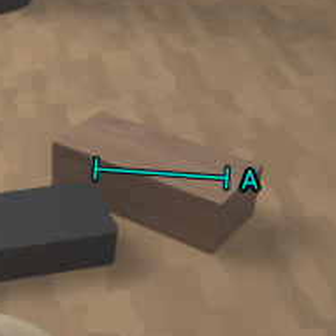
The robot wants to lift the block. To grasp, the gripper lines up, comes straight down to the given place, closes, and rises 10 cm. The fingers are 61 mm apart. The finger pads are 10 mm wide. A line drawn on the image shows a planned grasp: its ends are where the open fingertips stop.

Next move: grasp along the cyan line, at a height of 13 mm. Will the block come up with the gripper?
No
